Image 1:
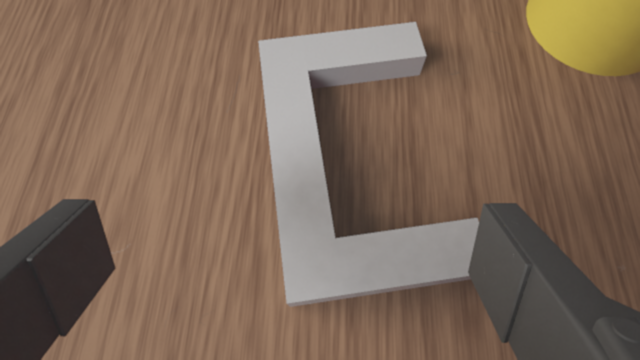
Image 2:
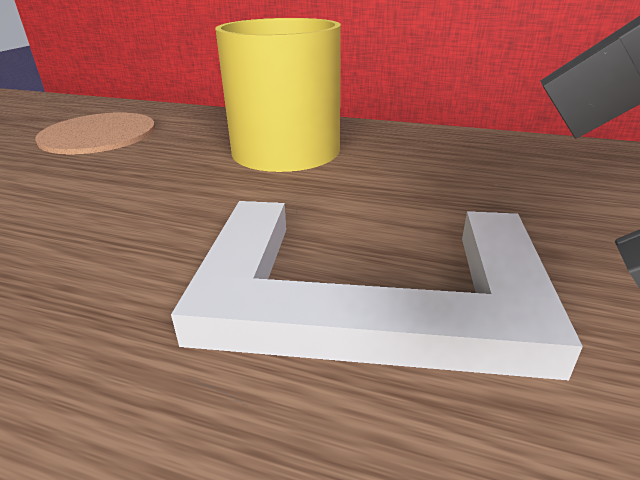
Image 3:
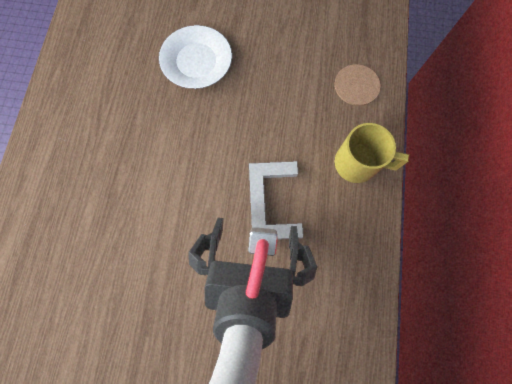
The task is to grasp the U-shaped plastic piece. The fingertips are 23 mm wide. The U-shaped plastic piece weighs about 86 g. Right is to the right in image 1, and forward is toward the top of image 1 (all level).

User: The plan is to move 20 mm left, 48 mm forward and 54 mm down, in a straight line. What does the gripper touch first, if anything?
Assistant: Nothing

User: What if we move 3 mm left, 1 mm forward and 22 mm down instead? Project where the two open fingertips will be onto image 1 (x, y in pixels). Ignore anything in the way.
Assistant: (130, 249) and (440, 253)

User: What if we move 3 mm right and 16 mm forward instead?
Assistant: (128, 183) and (477, 185)

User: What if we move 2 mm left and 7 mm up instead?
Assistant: (86, 228) and (478, 232)
